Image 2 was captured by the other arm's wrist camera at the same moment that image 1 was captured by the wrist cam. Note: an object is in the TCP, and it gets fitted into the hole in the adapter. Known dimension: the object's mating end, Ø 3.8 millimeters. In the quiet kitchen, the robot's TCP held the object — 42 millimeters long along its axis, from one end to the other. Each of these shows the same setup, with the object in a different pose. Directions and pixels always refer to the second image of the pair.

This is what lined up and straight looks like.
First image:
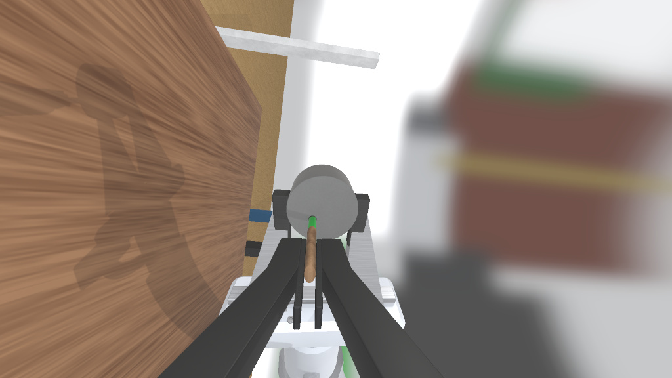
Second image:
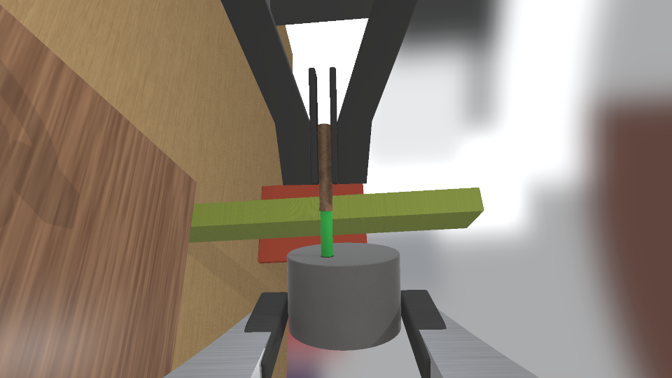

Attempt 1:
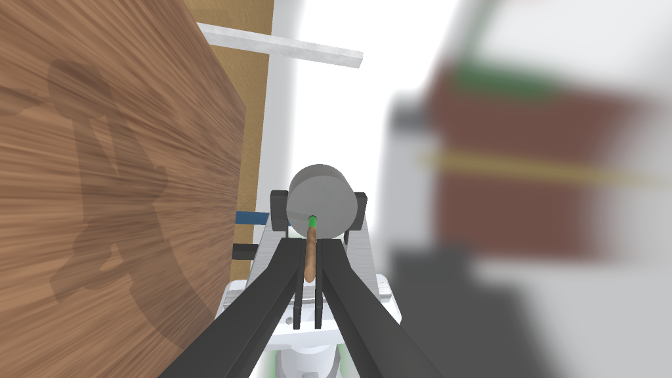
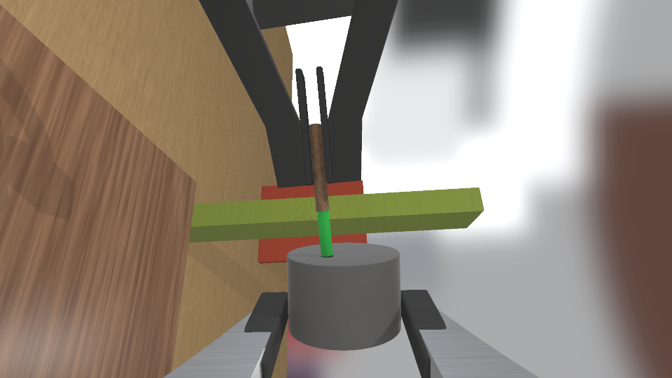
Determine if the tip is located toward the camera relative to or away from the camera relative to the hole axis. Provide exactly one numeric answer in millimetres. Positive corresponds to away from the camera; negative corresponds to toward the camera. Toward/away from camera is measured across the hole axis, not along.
0.0

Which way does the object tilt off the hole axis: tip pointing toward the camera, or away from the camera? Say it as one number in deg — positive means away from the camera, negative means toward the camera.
-0.1

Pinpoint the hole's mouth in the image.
[327, 256]

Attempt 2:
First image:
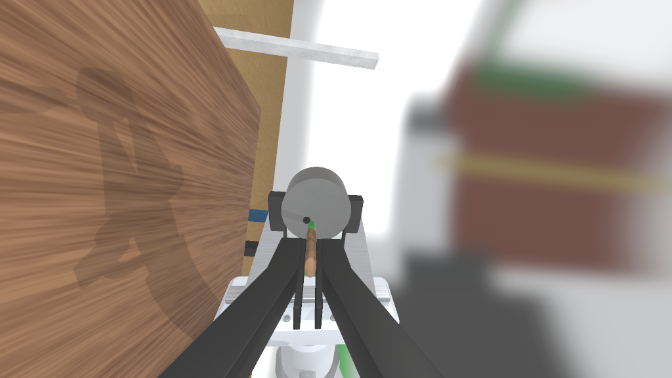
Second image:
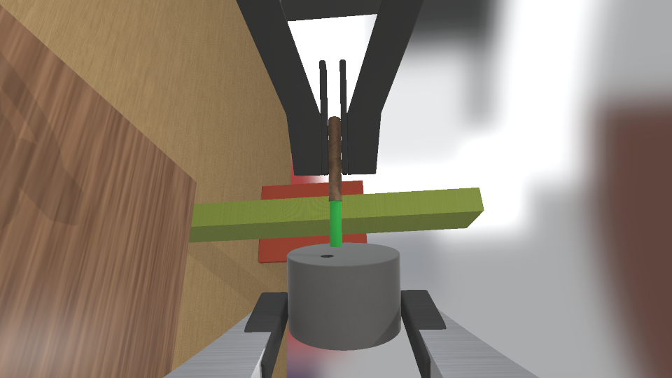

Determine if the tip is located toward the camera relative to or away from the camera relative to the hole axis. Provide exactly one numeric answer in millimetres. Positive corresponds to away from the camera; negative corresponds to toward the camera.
-0.8

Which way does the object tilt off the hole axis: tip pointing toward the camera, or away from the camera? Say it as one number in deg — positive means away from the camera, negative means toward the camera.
-7.6

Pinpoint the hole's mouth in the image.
[327, 256]
